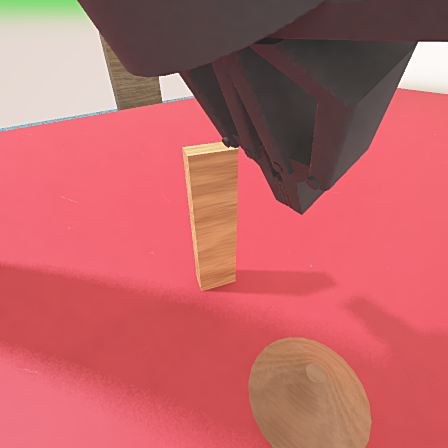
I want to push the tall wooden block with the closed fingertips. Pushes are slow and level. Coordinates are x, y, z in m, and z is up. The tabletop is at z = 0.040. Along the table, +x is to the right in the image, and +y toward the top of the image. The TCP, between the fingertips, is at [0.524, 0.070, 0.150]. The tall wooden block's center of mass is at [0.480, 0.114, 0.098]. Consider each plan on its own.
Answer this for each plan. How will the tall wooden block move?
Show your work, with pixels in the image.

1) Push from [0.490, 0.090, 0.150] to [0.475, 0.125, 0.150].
Center of mass: [213, 226]
Path: [226, 175] to [204, 150]
The push is 0.110 m up, and the edge of the base is 0.007 m past the center of mass.
Tipping takes table friction over about 0.1, and most tables have more.
Answer: It starts to tip over.

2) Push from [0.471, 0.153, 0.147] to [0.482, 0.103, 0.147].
Center of mass: [213, 226]
Path: [200, 140] to [214, 170]
The push is 0.107 m up, and the edge of the base is 0.007 m past the center of mass.
Tipping takes table friction over about 0.1, and most tables have more.
Answer: It starts to tip over.
